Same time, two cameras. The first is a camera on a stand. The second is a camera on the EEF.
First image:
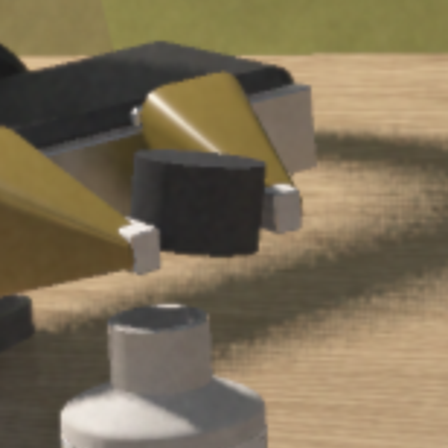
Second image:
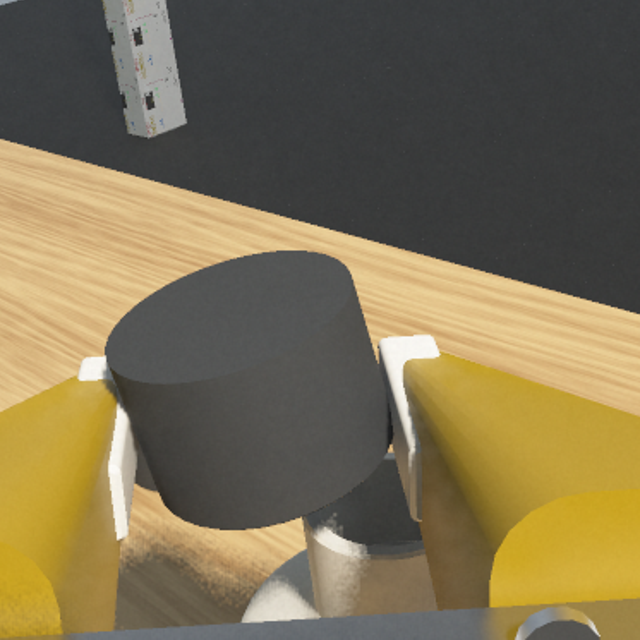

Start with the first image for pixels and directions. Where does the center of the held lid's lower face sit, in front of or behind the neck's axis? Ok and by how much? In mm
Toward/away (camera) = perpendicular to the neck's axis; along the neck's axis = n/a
behind, 9.9 mm

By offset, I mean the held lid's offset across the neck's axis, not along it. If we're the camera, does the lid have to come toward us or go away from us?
toward us

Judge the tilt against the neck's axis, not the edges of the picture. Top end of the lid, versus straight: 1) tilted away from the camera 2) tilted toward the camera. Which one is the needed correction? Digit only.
2

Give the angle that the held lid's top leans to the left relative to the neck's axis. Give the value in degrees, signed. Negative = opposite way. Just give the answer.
-7

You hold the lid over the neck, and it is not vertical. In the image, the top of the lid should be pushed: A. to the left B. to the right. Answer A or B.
A
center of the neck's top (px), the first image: x=158, y=317
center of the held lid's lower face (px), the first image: x=193, y=245
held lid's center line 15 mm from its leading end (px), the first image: x=199, y=168
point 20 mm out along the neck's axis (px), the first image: x=153, y=214
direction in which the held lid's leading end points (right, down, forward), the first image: [-0.07, 0.96, 0.27]
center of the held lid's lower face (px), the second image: x=275, y=451
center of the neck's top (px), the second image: x=388, y=500
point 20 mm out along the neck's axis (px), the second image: x=369, y=340
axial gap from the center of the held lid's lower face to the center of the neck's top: 11.3 mm
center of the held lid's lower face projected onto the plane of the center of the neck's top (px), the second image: x=289, y=539
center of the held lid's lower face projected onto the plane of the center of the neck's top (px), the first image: x=195, y=302
